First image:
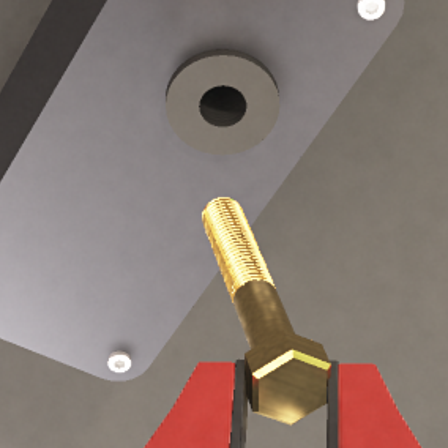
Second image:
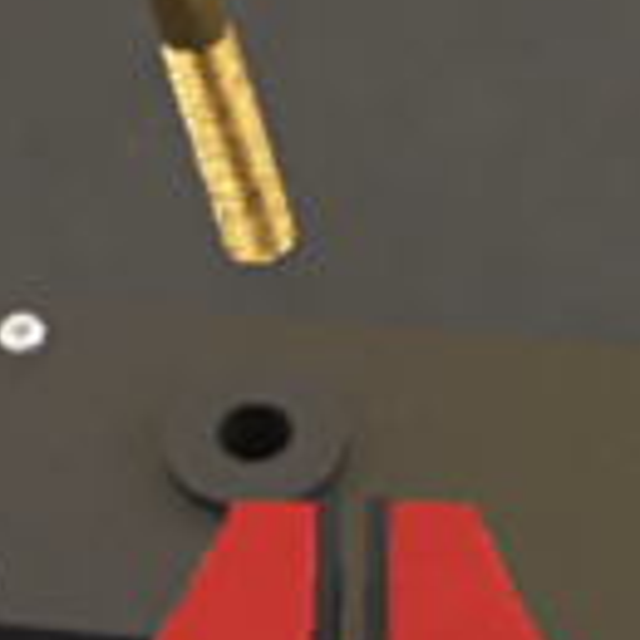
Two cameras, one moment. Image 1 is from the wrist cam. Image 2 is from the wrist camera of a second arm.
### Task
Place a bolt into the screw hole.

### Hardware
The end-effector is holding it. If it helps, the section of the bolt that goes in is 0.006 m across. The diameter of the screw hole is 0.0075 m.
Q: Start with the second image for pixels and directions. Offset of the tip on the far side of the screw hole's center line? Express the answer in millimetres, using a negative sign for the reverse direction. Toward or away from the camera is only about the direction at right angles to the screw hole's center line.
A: -0.6
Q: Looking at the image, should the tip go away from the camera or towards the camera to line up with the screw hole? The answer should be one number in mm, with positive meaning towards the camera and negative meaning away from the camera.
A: -0.6
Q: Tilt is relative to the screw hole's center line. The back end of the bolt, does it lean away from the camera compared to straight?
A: Yes
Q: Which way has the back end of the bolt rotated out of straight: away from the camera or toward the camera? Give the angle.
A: Away from the camera, 6°
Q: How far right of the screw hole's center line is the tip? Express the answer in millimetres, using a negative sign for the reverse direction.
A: 2.4
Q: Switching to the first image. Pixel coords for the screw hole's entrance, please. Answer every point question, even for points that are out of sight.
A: (222, 106)
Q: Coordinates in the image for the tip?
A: (221, 214)
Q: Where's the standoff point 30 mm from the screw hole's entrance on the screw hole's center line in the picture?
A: (231, 214)
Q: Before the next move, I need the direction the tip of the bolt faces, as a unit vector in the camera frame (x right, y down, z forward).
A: [-0.25, -0.52, 0.82]
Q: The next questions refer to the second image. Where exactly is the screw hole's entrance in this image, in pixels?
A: (255, 432)
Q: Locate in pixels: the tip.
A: (260, 241)
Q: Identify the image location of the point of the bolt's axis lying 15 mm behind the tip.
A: (220, 111)
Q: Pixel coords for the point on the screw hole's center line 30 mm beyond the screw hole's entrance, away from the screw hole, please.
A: (230, 214)
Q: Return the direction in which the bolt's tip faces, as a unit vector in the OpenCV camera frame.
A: [0.19, 0.70, 0.69]
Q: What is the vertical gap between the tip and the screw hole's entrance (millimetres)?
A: 26.9
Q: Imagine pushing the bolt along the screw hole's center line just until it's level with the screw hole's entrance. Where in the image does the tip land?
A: (281, 434)
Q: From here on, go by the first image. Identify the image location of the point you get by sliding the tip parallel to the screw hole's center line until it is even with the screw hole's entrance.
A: (214, 118)
